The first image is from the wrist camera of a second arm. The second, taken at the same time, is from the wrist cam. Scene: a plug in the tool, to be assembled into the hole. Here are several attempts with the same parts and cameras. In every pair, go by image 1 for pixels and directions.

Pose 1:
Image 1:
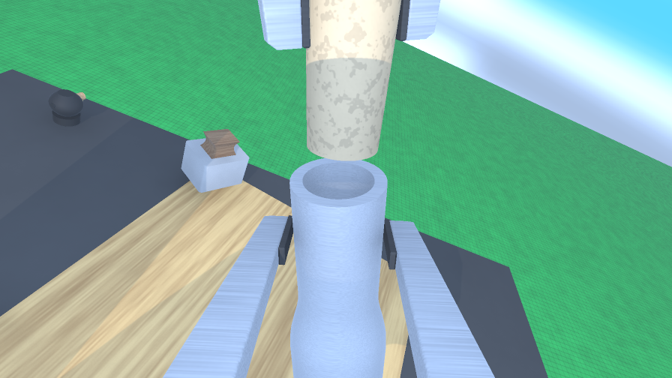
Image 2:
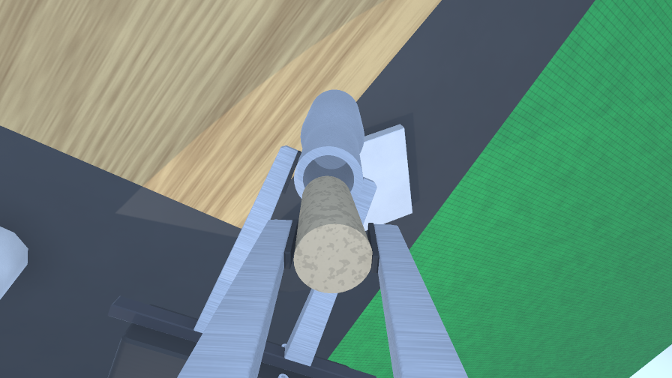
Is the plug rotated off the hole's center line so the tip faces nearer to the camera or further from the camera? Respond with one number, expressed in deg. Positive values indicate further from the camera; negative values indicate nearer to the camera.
-3
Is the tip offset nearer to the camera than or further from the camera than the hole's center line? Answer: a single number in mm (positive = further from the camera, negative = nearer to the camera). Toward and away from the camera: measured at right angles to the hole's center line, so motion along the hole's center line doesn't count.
-3.1
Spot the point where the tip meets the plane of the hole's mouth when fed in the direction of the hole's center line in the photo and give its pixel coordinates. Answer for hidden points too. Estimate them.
(342, 185)
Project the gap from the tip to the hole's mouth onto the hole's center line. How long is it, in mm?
11.5 mm

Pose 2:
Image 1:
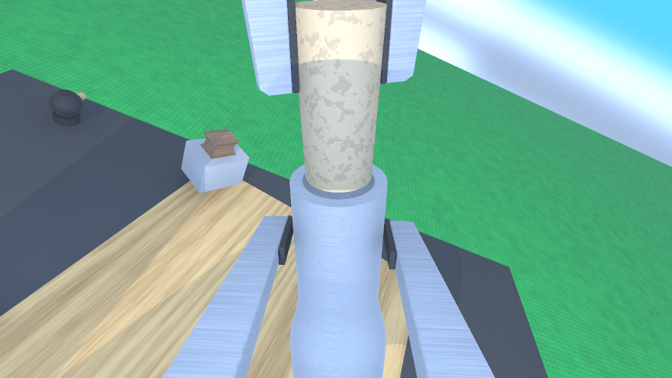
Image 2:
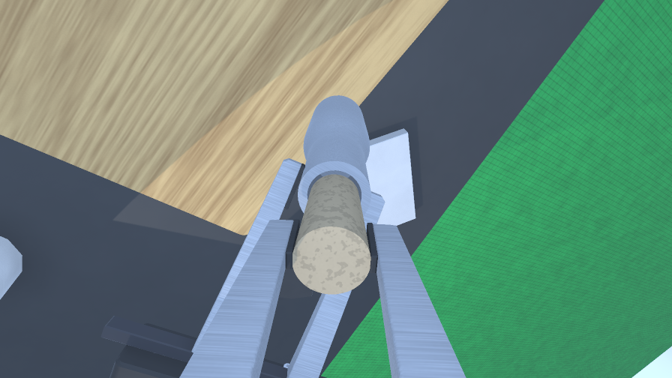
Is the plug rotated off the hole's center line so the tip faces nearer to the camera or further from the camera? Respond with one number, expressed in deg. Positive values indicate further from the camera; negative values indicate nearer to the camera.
0
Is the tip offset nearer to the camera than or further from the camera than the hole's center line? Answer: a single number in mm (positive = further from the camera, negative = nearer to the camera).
0.0
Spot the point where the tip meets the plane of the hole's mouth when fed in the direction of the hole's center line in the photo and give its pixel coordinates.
(338, 179)
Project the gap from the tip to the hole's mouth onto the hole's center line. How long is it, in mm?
1.4 mm

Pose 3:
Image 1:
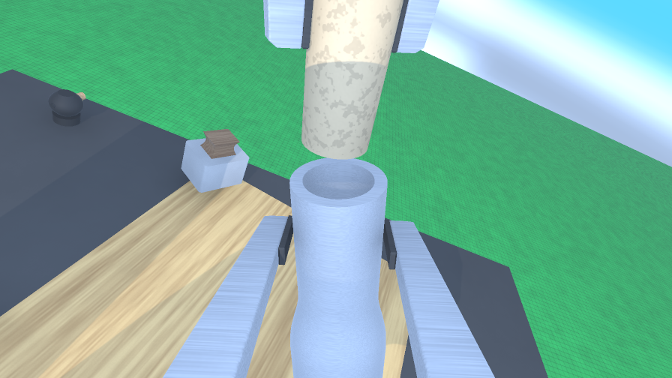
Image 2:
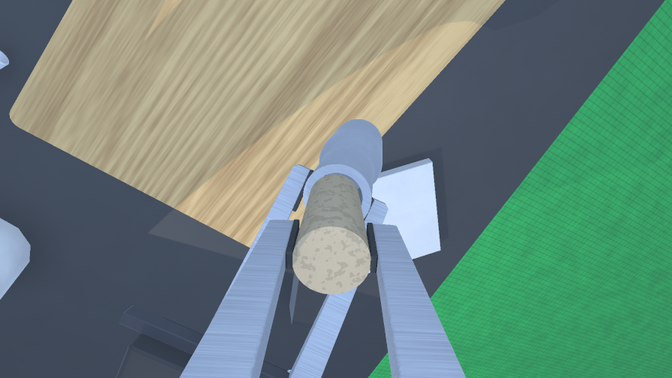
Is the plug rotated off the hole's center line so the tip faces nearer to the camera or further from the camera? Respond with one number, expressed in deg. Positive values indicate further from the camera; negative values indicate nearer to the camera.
3
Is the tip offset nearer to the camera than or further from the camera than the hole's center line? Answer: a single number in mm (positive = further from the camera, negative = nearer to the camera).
2.9
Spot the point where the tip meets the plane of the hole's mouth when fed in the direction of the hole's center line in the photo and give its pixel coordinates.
(334, 174)
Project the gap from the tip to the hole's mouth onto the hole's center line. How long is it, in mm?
9.9 mm

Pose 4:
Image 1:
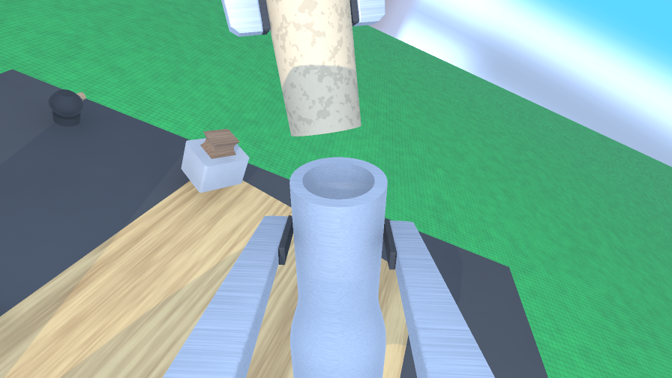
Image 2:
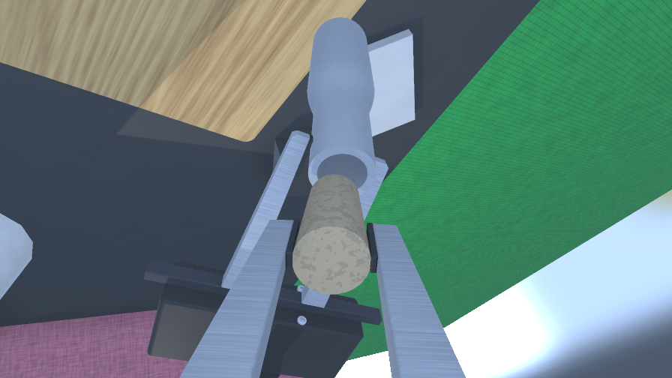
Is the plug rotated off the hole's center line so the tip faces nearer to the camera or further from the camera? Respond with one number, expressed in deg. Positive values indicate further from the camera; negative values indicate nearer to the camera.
-18
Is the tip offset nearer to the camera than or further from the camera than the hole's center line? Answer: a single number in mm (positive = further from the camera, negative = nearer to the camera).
-0.1
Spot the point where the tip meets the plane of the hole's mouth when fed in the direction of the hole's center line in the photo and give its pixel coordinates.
(326, 179)
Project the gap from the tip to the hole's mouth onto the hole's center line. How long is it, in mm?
14.5 mm

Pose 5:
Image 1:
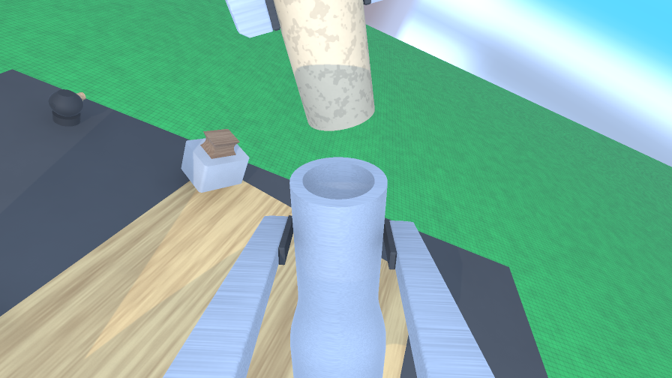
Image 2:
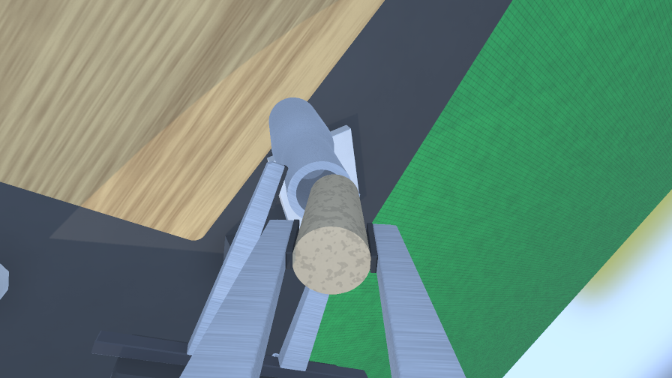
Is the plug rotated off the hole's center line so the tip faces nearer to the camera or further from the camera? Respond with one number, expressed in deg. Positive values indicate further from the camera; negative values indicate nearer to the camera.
4
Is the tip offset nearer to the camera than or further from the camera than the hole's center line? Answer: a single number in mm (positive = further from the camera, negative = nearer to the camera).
5.5
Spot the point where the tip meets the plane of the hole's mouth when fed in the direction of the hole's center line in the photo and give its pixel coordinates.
(340, 169)
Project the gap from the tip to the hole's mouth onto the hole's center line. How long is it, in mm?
16.6 mm

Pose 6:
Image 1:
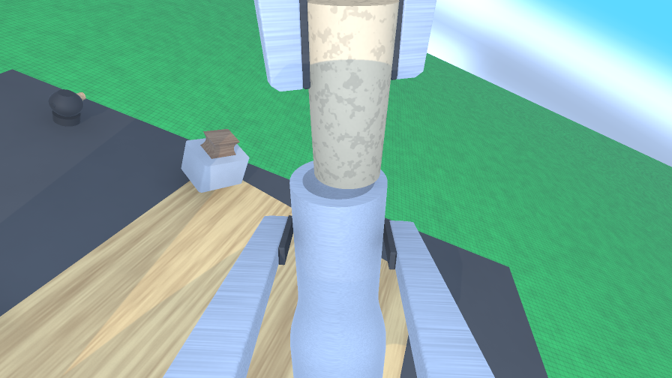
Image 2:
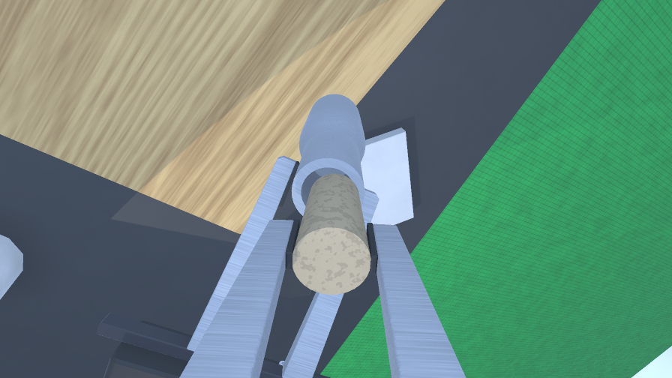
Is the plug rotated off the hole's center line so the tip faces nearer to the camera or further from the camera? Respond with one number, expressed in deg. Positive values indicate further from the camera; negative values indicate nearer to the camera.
1
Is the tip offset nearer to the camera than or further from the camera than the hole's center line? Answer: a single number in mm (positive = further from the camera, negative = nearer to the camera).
0.4
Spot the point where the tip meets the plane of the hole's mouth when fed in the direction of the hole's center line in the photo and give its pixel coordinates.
(346, 178)
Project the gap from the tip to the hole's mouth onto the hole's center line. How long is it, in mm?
2.3 mm
